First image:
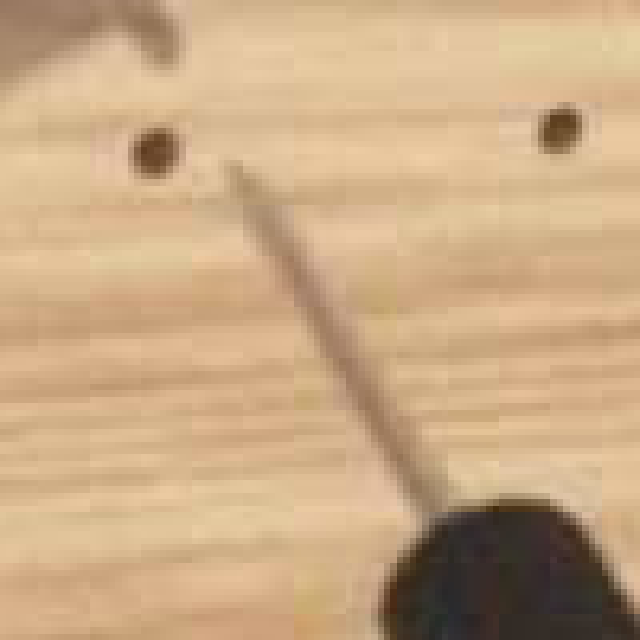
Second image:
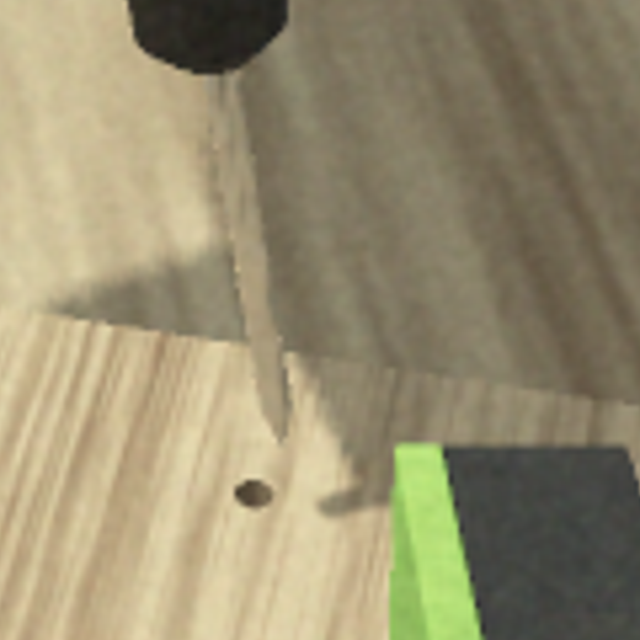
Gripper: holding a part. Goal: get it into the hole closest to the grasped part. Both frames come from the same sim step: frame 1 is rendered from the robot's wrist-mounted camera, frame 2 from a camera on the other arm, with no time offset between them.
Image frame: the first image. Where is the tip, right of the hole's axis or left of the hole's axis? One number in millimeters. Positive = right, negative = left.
1.5
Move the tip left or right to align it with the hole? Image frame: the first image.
left
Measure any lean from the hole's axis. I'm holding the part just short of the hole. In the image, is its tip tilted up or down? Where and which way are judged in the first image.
Up
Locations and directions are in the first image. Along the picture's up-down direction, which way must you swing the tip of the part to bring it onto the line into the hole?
Downward
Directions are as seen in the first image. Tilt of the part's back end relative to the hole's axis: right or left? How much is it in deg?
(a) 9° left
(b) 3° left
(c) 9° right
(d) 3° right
b
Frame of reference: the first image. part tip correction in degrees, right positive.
-3
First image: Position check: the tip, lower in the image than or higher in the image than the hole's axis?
higher
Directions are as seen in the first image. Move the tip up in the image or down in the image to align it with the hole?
down
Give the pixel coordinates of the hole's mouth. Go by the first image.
(157, 154)
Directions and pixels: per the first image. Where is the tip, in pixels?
(230, 161)
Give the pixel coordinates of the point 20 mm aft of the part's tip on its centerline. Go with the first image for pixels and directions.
(382, 415)
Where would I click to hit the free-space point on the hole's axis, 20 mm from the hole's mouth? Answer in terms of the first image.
(318, 319)
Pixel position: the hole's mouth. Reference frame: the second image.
(254, 494)
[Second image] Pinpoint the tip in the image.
(282, 445)
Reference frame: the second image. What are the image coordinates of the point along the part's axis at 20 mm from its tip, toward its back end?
(239, 188)
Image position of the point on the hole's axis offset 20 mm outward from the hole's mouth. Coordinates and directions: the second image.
(269, 259)
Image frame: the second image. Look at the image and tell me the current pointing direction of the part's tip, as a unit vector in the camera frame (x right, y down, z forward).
[0.15, 0.76, 0.63]
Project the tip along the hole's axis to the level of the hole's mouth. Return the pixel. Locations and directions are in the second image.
(278, 512)
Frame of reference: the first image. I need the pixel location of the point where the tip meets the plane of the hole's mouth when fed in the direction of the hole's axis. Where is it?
(184, 116)
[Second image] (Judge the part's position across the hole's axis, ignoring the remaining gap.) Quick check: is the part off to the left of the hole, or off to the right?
It's off to the right.
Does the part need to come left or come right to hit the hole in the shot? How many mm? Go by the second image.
Left, 1.6 mm
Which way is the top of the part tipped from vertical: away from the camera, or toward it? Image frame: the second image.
away
